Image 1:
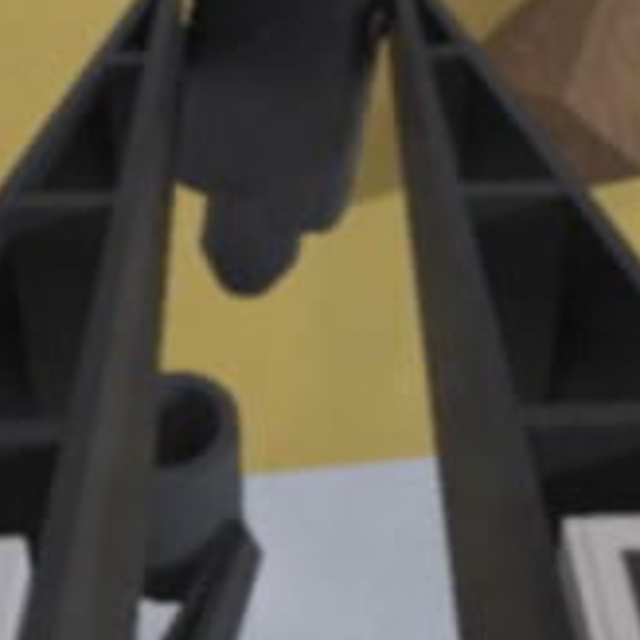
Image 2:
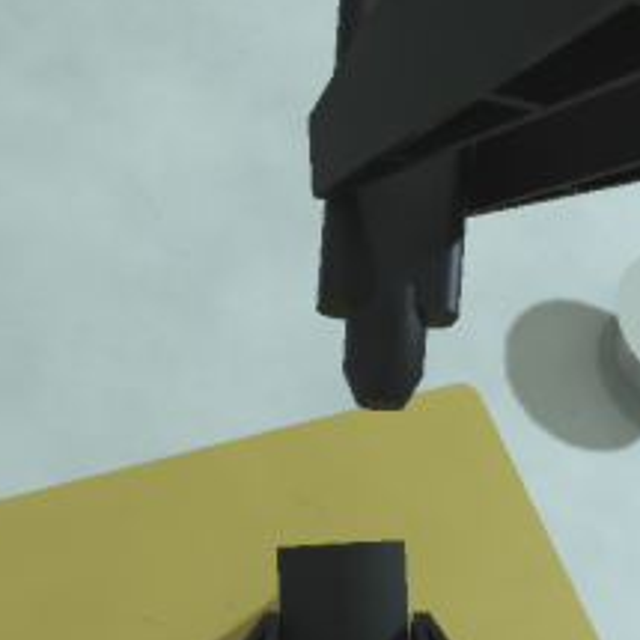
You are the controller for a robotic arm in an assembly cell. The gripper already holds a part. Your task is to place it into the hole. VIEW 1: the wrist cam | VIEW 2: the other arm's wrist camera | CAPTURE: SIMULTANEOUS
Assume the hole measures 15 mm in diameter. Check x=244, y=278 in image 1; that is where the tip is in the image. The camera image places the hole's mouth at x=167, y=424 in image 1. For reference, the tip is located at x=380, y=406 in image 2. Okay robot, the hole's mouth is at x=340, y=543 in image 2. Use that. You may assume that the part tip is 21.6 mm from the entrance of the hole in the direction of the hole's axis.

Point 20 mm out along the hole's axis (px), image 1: x=158, y=310
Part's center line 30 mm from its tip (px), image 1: x=275, y=84
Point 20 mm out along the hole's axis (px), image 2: x=333, y=412
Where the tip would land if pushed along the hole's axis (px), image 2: x=387, y=540
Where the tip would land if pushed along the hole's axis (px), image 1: x=249, y=400

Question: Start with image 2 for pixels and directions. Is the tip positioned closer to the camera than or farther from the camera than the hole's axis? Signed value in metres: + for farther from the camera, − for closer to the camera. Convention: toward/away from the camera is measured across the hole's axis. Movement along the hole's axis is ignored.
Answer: 0.0090

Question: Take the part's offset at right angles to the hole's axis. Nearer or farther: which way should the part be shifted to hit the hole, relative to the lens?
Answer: Nearer

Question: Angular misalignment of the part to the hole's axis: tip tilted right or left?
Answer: Left

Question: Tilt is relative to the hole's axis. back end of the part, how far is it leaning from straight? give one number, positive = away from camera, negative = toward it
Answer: +5°

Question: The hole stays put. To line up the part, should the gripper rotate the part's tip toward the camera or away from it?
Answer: Rotate the tip 5° away from the camera.

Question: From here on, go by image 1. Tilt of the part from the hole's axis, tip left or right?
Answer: Left

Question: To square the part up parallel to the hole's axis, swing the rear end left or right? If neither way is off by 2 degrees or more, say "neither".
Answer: Left
